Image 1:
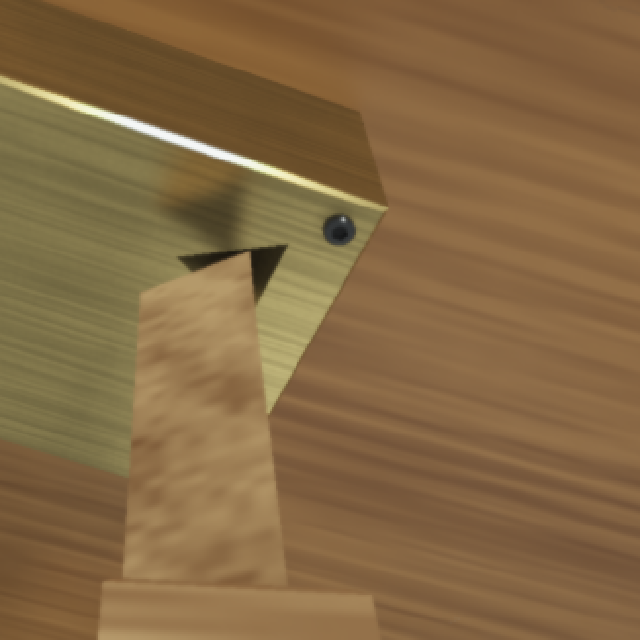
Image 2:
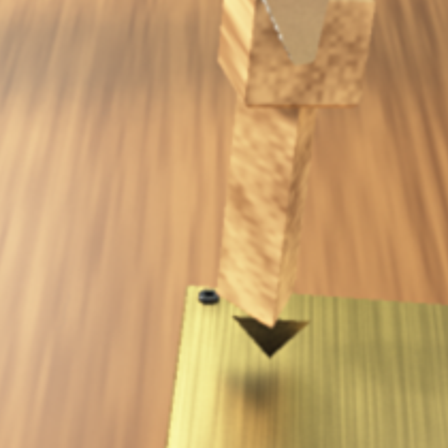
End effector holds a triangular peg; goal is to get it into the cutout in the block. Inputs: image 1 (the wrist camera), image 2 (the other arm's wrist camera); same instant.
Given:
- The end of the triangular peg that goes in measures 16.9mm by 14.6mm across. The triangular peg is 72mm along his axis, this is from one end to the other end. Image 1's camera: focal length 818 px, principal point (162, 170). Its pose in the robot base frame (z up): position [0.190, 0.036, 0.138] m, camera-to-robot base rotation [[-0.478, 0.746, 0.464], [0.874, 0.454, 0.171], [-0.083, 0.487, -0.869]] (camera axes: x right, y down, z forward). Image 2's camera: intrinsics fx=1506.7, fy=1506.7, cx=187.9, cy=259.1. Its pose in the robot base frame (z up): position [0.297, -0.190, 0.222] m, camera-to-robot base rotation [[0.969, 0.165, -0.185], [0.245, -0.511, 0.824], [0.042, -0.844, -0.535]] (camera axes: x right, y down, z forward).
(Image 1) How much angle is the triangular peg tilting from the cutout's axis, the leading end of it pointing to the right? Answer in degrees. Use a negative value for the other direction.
-3.7
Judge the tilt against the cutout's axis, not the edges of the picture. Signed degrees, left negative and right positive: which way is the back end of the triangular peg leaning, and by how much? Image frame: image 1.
+3.7°
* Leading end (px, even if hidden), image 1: (208, 292)
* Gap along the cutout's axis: 9.9 mm
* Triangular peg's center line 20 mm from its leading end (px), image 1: (213, 400)
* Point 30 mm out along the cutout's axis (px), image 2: (280, 212)
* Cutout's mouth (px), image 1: (237, 276)
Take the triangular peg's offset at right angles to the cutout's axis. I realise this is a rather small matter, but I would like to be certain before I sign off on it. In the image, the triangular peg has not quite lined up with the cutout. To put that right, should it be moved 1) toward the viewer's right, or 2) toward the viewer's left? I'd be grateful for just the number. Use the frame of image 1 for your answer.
1
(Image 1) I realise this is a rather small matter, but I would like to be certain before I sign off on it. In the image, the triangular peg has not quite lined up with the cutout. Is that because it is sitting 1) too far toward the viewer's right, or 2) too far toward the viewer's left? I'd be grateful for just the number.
2
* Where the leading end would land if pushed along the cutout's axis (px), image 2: (257, 345)
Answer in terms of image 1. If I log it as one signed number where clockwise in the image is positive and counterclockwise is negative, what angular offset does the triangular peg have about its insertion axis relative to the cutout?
-15.2°
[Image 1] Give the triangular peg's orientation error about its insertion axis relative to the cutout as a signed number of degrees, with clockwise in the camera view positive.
-15.2°
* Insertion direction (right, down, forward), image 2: [-0.04, 0.84, 0.54]
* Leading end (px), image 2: (260, 307)
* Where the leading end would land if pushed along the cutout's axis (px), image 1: (210, 252)
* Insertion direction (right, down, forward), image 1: [0.08, -0.49, 0.87]
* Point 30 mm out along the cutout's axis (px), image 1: (236, 420)
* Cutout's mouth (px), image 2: (270, 331)
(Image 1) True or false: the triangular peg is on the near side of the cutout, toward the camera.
True
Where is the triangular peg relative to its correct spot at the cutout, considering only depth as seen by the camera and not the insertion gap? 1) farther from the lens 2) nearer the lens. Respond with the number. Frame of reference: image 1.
2
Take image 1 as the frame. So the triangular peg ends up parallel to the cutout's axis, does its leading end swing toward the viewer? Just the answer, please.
No
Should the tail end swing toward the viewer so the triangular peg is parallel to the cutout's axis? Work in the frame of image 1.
Yes
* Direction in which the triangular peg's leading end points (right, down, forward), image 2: [-0.08, 0.88, 0.47]
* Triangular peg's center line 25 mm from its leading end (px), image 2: (273, 200)
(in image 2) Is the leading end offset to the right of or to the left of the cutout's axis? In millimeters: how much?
Left, 2.6 mm
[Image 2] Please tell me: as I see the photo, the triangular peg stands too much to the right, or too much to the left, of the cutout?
Too much to the left
